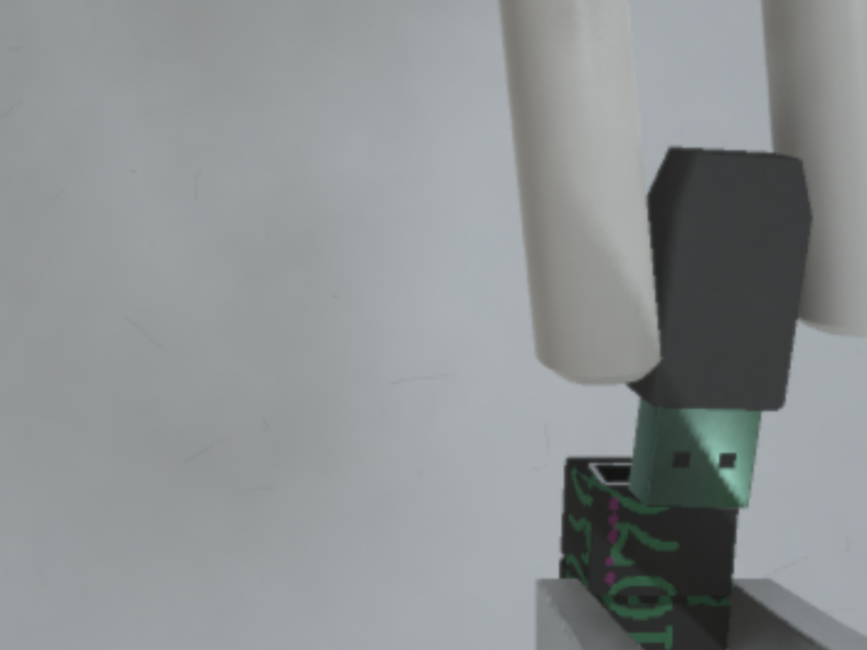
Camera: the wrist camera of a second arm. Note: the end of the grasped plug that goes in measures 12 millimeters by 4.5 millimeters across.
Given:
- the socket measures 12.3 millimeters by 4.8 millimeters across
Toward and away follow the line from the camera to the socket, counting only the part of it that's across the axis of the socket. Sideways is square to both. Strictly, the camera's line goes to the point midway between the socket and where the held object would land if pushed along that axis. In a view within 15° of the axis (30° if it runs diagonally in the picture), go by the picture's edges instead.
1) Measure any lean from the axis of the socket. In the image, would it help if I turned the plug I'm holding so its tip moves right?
Yes
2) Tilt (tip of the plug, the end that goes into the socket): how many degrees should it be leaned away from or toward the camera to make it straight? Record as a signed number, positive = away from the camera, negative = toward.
3°
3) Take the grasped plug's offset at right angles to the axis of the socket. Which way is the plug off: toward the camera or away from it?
Toward the camera, 10.0 mm.
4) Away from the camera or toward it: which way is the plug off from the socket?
toward
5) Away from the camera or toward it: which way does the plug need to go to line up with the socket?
away
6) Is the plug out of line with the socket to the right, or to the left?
right
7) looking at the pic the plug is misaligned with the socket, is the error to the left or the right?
to the right
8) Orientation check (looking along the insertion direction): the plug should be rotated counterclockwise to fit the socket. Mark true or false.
False
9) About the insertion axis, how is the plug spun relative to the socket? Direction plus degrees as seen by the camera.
CCW 5°
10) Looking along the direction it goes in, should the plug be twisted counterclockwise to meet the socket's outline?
No.
